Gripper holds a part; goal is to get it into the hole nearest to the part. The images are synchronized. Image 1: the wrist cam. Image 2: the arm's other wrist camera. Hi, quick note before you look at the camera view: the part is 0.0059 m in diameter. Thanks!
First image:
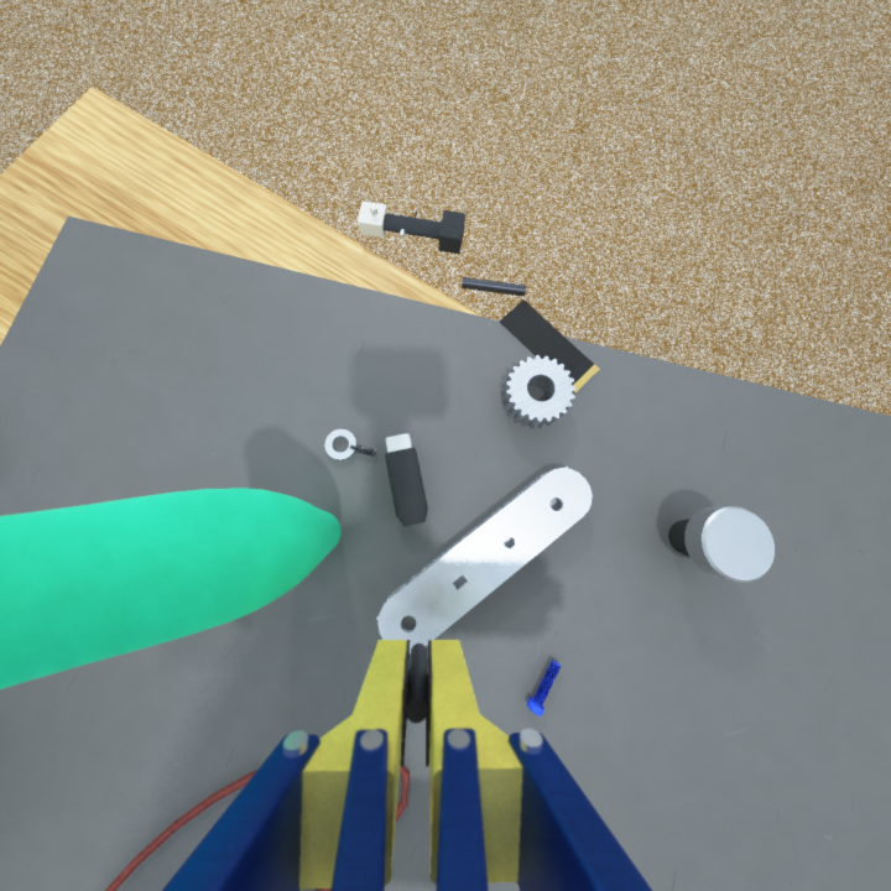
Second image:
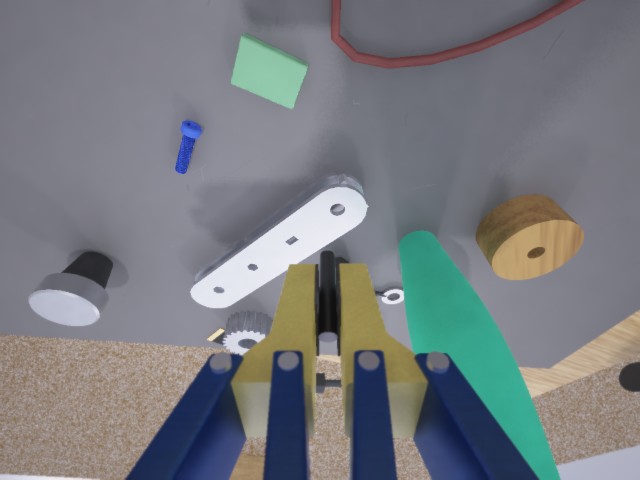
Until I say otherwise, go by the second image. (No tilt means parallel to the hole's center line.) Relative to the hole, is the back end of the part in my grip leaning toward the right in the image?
No
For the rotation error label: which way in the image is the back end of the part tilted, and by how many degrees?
Left, 3°
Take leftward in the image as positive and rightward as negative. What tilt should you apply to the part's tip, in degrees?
3°
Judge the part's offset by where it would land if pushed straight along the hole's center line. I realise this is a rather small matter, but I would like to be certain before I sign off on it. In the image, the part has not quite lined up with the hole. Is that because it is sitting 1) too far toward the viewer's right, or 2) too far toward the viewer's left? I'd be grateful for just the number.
2
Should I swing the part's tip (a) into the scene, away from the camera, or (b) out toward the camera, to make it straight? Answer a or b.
b
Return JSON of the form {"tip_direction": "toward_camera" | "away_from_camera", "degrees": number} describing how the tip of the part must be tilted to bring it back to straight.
{"tip_direction": "toward_camera", "degrees": 2}
